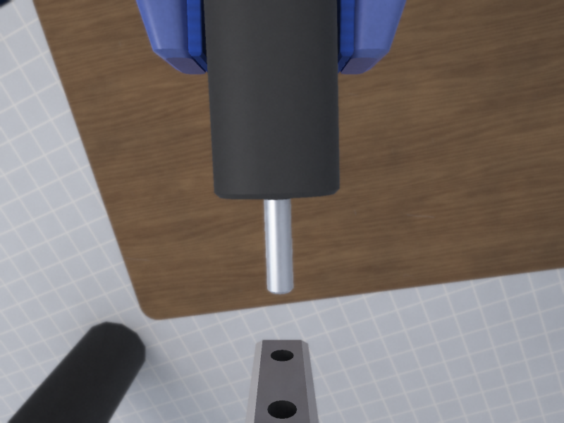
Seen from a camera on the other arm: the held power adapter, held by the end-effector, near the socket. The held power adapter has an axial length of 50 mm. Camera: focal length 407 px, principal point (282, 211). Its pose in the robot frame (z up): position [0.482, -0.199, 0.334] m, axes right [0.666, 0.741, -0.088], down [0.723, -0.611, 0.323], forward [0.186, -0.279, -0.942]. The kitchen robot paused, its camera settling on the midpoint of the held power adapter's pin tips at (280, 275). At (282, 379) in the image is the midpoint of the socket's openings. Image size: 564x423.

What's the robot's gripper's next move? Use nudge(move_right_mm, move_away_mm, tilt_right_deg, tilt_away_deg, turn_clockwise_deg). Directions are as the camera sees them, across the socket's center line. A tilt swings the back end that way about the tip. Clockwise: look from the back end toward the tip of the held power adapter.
nudge(0.3, 0.1, 2, -1, 0)
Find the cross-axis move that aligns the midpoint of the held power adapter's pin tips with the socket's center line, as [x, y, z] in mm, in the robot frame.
[0.2, 0.2, -0.1]
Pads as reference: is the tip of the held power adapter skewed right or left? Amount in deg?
Right, 1.9 degrees
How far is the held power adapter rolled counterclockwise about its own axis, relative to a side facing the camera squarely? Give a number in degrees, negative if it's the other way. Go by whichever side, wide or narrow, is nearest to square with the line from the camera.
-0.8
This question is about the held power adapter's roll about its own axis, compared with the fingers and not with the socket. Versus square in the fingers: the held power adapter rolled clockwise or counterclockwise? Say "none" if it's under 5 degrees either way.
none
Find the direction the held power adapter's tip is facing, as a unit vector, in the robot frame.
[0.76, -0.61, 0.20]
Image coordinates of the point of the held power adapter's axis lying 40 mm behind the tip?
(272, 56)
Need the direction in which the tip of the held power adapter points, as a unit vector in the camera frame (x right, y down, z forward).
[0.03, 0.99, 0.12]
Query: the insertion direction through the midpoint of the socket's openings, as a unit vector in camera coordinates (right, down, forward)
[0.00, 0.99, 0.14]
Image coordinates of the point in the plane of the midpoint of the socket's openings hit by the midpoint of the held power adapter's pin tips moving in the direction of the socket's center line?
(280, 379)
